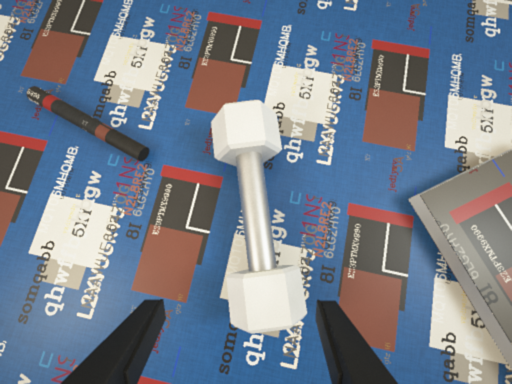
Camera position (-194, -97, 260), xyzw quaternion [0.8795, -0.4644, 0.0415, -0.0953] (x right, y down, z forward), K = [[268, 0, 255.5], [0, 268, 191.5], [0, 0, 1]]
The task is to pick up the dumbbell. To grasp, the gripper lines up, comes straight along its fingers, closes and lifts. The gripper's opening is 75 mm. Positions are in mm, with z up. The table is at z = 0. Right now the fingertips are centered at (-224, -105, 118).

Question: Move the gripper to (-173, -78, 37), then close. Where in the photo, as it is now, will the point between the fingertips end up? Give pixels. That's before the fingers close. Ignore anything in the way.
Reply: (254, 214)

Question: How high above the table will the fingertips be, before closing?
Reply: 37 mm

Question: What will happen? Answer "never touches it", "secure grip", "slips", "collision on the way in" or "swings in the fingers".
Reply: slips
